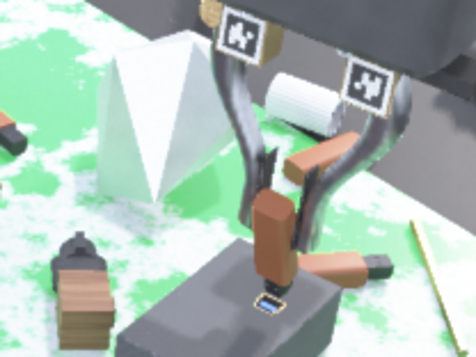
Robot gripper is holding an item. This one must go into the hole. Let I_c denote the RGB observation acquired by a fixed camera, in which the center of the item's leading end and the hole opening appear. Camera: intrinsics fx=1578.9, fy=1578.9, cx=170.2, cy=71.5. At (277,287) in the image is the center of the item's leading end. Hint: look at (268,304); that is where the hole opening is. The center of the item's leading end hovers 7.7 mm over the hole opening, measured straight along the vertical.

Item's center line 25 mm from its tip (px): (275,249)
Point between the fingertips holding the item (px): (276,236)
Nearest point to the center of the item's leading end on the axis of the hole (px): (271,287)
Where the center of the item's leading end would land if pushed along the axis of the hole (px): (274,305)
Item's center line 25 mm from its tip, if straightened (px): (287,229)
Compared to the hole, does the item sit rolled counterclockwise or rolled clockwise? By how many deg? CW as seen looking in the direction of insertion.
Unclear from this view: somewhere between 30° clockwise and 8° counterclockwise. I'd look again from closer, or from another side.
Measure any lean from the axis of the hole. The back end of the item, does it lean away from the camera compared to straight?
No
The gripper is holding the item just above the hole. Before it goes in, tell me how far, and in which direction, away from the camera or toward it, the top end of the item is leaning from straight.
23 degrees, toward the camera
